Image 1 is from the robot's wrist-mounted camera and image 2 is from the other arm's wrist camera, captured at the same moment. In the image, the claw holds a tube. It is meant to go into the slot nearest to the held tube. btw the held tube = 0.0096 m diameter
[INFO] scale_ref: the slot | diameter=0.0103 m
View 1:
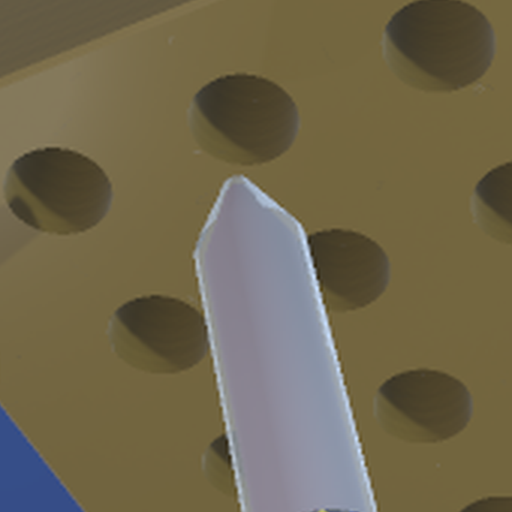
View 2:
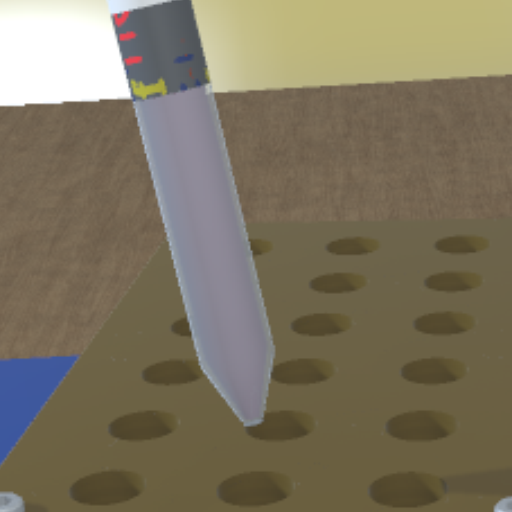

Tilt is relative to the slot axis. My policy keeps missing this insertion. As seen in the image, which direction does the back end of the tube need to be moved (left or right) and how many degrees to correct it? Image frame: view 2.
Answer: Right, 8 degrees
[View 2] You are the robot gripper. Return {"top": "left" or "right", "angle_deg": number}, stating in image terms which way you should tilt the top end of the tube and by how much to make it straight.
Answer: {"top": "right", "angle_deg": 8}
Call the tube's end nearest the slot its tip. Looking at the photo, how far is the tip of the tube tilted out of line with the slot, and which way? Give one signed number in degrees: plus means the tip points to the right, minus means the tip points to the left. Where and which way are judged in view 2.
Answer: 8°
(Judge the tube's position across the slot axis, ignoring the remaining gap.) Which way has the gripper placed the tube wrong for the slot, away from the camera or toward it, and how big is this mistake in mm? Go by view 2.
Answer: Away from the camera, 0.7 mm.
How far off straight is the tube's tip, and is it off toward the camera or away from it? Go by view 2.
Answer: 9°, toward the camera
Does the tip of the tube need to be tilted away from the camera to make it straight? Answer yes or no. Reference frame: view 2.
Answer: yes
